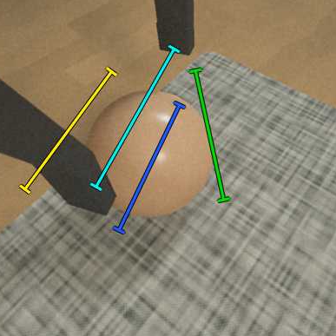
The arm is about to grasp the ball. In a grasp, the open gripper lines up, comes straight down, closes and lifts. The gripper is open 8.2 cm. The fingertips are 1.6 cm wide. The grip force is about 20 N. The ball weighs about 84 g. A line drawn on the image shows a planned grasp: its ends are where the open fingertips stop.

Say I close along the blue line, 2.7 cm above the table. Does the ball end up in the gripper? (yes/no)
yes
